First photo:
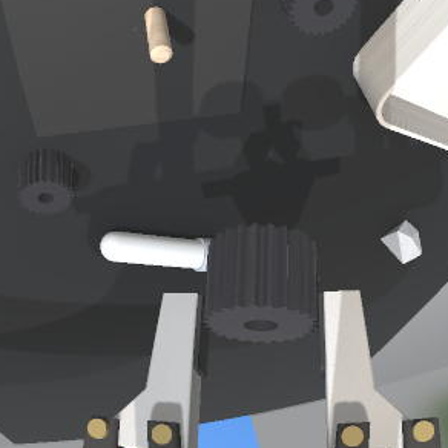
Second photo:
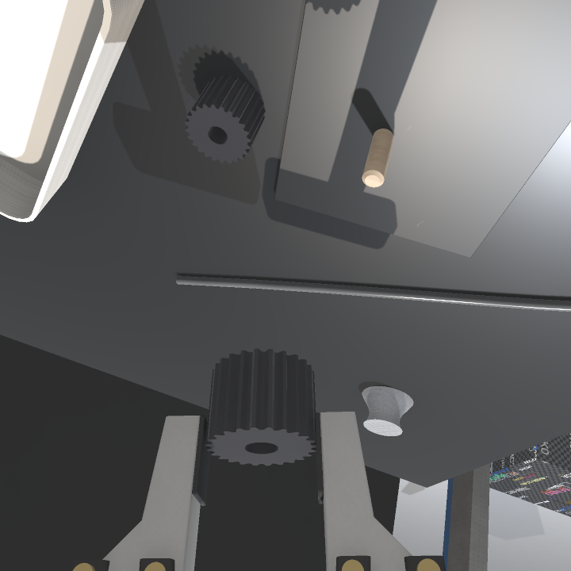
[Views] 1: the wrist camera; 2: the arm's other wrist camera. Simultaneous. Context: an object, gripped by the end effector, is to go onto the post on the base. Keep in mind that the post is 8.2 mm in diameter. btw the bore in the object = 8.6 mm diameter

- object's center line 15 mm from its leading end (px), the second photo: (262,426)

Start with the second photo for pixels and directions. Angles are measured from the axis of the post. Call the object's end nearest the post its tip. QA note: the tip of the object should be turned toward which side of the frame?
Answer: Right

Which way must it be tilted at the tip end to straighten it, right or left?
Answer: right
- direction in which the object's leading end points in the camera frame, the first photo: [0.00, -0.79, 0.61]
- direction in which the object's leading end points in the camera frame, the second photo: [0.00, -0.79, 0.61]

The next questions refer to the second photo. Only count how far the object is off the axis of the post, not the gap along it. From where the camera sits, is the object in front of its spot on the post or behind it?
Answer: behind

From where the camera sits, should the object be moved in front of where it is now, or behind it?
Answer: in front
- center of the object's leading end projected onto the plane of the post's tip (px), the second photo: (329,174)
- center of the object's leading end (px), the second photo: (263,374)
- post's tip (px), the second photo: (372,181)
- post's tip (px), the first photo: (161,56)
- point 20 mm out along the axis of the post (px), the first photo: (167,93)
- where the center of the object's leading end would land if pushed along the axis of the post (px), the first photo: (205,46)
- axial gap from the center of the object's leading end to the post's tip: 85.2 mm
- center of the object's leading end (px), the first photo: (262,250)
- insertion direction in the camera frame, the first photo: [-0.27, -0.75, 0.60]
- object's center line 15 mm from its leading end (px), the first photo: (261,304)
